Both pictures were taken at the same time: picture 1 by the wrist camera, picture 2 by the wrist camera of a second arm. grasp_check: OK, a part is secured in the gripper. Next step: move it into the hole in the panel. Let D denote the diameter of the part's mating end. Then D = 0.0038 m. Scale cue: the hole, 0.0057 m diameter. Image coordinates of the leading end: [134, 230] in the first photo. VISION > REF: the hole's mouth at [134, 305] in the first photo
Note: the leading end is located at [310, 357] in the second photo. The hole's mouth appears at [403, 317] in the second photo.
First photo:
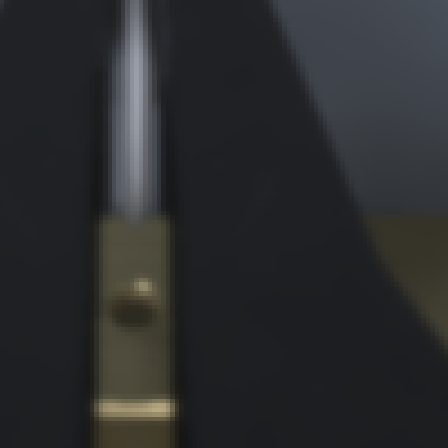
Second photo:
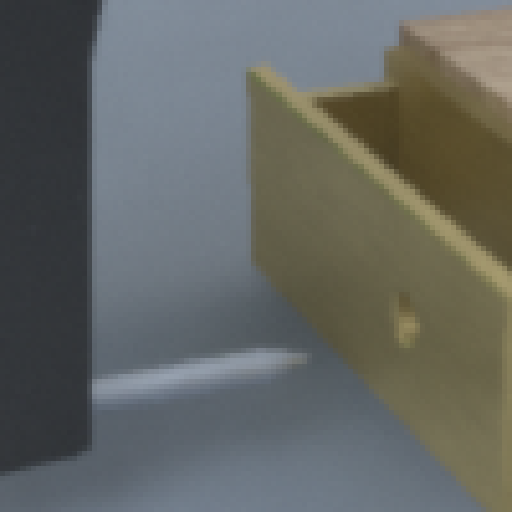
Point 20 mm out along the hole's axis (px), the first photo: [134, 199]
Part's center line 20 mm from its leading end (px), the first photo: [134, 107]
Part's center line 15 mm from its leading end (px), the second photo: [182, 381]
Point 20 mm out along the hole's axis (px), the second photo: [236, 348]
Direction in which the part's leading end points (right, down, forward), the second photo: [0.90, -0.20, 0.38]
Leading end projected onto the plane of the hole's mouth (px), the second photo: [403, 339]
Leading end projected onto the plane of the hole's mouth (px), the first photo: [134, 287]

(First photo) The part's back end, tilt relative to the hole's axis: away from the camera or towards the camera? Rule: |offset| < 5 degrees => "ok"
ok

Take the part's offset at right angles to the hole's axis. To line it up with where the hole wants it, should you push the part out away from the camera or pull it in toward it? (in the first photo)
Pull in

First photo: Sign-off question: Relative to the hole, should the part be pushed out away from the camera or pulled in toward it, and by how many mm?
In toward the camera, 3 mm
